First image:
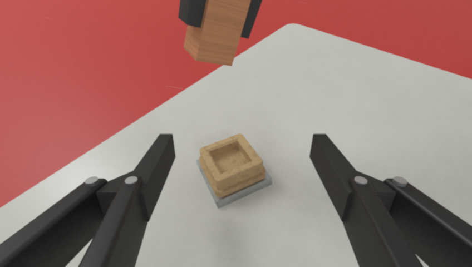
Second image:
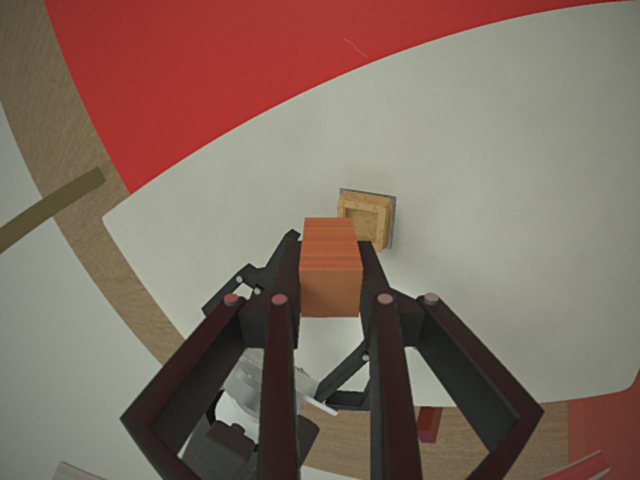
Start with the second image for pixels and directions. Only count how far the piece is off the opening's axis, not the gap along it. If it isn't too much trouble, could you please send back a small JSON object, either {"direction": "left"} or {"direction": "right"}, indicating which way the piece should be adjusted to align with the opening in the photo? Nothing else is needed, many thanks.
{"direction": "left"}
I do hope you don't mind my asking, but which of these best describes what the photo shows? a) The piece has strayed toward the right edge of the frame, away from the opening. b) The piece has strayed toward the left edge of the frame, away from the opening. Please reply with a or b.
a
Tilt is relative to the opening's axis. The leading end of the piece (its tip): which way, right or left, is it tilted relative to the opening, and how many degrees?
Left, 23°
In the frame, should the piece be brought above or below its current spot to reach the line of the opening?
Below
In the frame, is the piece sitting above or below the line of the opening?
Above
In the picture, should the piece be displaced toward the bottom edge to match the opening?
Yes
